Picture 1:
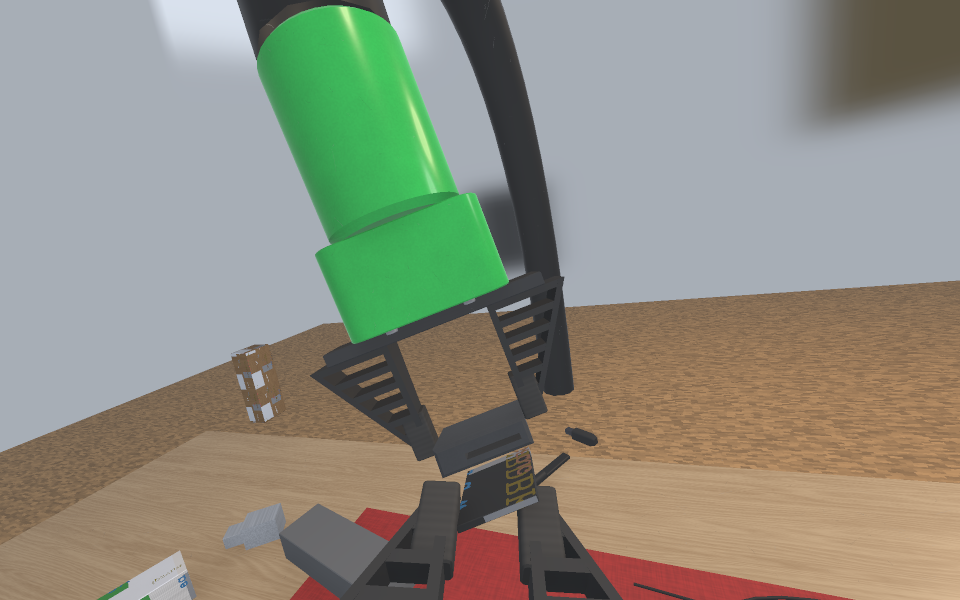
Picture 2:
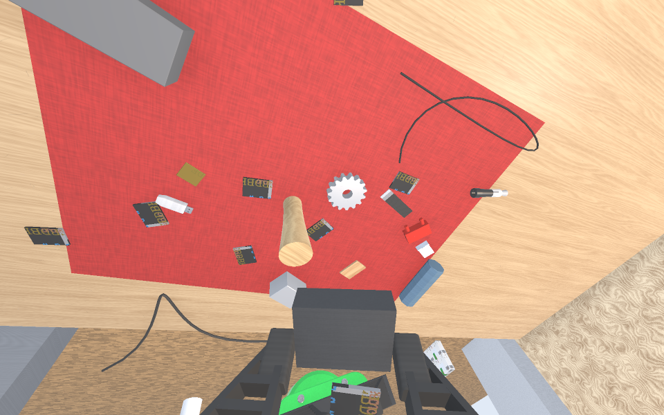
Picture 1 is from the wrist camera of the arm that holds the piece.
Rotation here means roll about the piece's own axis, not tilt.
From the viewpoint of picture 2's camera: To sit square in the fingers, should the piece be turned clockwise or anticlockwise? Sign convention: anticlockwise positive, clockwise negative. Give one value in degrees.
+25.3

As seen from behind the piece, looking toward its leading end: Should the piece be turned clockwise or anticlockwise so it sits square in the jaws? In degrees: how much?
25.3° clockwise

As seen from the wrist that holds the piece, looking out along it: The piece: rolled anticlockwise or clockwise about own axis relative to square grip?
Anticlockwise

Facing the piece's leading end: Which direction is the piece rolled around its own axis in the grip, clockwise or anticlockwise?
Clockwise
